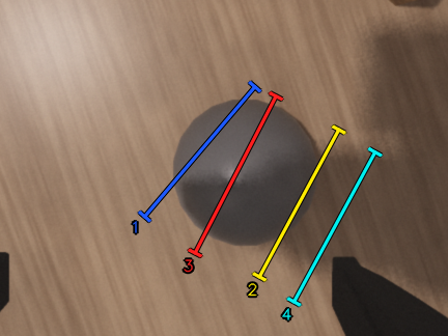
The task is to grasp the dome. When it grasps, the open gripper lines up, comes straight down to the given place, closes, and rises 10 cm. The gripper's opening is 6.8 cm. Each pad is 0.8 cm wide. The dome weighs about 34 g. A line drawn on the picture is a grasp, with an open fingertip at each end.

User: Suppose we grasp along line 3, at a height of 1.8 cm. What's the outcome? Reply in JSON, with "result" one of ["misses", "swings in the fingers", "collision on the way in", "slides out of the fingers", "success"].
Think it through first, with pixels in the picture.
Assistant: Open fingertips: (195, 252) and (276, 96)
Way in: clear.
The fingers overlap it by 1.2 cm from their tips.
They meet a corner or a slope.
That's too steep for friction to hold.
Answer: {"result": "slides out of the fingers"}
